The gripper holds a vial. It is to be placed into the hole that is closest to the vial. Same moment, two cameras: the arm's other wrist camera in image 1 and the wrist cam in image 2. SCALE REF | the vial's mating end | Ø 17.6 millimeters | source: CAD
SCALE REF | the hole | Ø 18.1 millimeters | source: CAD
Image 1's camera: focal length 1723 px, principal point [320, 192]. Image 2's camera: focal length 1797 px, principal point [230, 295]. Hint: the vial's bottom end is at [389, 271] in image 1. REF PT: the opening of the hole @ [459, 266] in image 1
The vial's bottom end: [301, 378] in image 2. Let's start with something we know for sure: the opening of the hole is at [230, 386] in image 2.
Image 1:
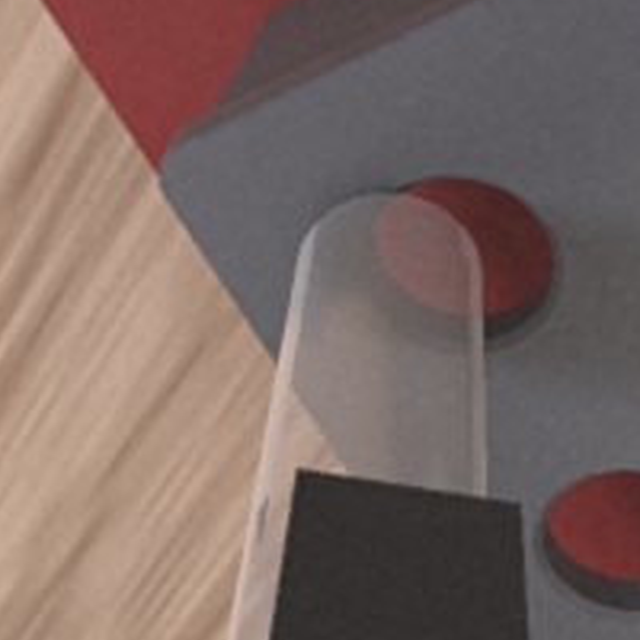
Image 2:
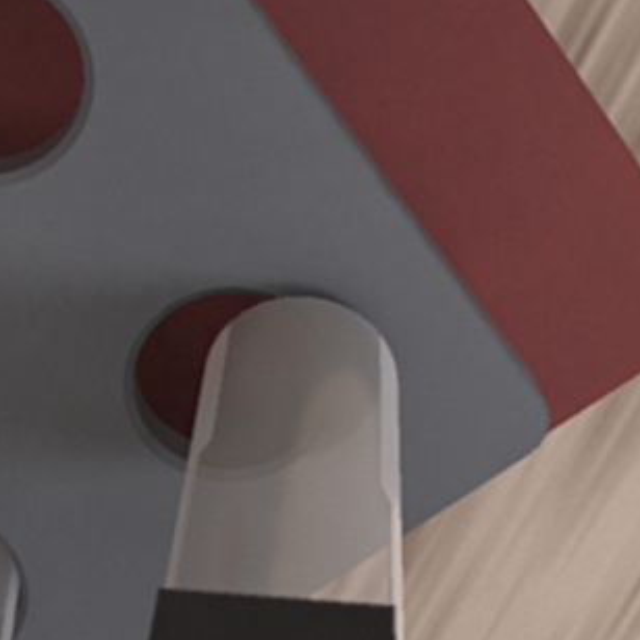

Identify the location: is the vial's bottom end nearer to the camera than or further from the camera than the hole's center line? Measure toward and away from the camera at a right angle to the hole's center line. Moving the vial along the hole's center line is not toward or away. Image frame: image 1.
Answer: Further
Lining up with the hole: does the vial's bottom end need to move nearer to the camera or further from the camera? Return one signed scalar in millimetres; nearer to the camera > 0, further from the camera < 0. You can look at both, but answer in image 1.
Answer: 1.8
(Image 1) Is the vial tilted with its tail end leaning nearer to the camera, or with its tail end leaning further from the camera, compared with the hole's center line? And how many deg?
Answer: Nearer, 4 degrees
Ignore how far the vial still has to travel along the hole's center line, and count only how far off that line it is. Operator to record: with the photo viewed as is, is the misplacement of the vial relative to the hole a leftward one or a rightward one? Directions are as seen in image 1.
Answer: Leftward
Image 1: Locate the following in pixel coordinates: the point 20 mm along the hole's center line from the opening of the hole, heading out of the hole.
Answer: [433, 382]
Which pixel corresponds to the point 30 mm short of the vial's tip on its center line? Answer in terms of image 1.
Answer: [375, 445]
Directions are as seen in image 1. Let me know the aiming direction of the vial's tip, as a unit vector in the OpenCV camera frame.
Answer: [0.07, -0.42, 0.90]
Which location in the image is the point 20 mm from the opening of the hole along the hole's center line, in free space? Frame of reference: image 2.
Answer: [237, 488]
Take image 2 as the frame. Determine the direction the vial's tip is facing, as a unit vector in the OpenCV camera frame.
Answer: [0.07, -0.42, 0.90]
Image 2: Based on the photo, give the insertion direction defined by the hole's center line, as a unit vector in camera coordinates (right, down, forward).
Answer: [-0.03, -0.37, 0.93]
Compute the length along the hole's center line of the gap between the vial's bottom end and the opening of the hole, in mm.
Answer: 1.1 mm
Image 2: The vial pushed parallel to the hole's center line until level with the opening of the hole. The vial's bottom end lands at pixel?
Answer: [300, 373]
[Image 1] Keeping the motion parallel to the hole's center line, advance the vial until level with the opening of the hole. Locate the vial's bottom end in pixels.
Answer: [390, 265]
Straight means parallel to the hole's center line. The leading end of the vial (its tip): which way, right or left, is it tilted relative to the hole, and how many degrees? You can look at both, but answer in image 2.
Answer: Right, 6°
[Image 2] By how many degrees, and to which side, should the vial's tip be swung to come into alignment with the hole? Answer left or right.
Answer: 6 degrees, left
